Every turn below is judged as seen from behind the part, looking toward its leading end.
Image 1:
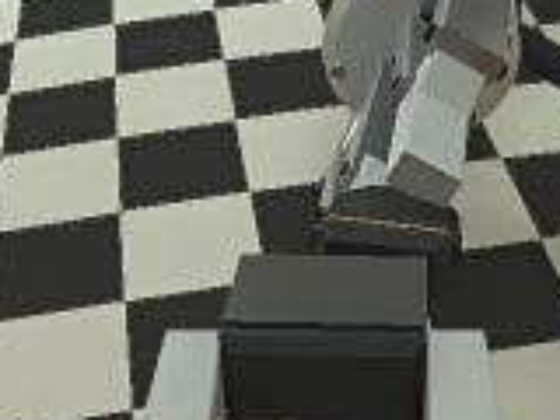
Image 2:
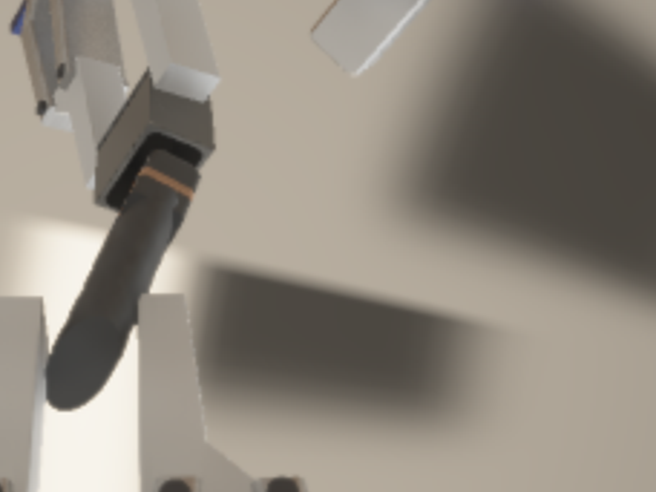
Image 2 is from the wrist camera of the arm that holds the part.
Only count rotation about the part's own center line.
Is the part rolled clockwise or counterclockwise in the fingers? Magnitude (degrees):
clockwise, 24°

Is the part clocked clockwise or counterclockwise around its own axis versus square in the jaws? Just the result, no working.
clockwise
